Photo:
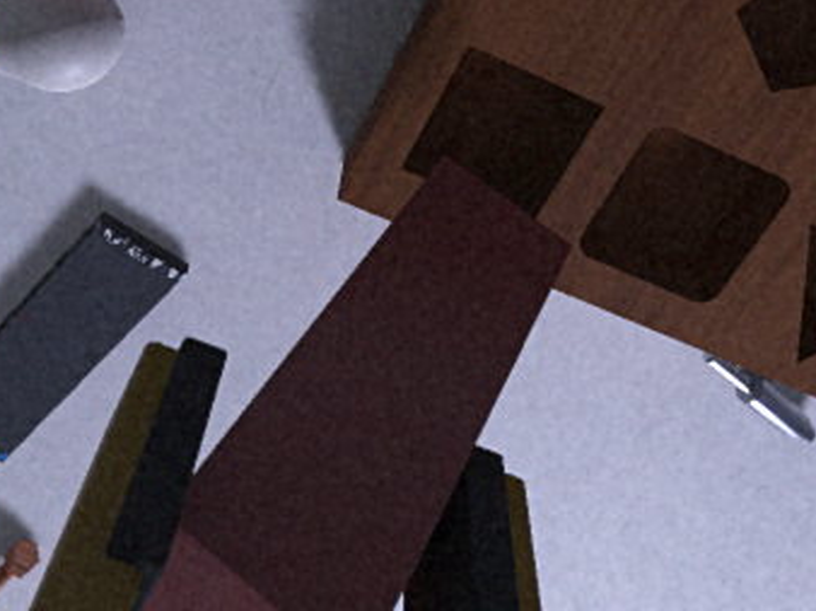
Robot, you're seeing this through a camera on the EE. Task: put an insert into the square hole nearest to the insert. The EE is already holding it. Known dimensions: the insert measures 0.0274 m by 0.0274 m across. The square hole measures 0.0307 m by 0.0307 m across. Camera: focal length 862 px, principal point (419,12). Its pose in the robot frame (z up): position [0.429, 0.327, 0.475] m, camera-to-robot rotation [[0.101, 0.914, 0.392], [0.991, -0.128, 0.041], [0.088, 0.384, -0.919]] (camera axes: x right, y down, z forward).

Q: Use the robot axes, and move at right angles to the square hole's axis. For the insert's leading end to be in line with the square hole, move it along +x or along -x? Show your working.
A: Move right ≈ 7.6 mm, along [-0.05, 1.00, 0.08]
Move to the far side ≈ -11.1 mm, along [1.00, 0.04, 0.06]
x: 7.6 × -0.05 + -11.1 × 1.0 = -11.5 mm
So: -x

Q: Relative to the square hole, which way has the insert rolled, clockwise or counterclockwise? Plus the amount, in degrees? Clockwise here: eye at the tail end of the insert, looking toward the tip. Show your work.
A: Across its tip, its midline runs from (416,200) to (538,288)
Matched to the square hole, that would run from (416,200) to (538,288)
So it's rolled about 0°
So: 0°

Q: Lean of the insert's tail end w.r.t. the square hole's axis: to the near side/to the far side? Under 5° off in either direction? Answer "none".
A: none

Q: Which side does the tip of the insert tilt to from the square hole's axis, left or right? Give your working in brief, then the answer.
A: Tip at (476,243)
50 mm back along its center line: (336,464)
If it were straight, that would be at (499,468)
The difference has a component of 166.6 px left
At about 7.28 px/mm, that's 166.6 / 7.28 = 22.9 mm
Its tail end leans asin(22.9 / 50) = 27° that way, so its tip points right
So: Right

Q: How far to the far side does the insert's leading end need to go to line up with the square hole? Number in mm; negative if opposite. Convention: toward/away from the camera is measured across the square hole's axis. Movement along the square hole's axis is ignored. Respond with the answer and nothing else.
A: -11.1

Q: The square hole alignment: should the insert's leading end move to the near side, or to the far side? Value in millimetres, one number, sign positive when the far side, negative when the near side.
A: -11.1

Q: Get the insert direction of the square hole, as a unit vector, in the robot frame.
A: [0.05, 0.08, -1.00]

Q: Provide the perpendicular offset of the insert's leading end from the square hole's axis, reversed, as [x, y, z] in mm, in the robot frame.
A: [-11.4, 7.1, 0.0]

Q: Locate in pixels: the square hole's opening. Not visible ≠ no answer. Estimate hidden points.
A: (501,138)

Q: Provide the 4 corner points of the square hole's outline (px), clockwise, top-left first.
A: (468,44), (605,106), (531,224), (400,168)

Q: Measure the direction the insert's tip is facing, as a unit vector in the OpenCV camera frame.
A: [0.45, -0.41, 0.80]

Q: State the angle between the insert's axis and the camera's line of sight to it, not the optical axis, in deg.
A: 46°

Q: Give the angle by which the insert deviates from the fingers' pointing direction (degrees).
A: 27°

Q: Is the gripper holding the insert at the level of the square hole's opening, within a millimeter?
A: No

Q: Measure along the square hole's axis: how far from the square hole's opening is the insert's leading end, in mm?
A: 18.5 mm

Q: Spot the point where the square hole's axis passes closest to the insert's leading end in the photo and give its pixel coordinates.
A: (510,187)

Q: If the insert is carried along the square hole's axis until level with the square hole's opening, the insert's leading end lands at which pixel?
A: (471,190)
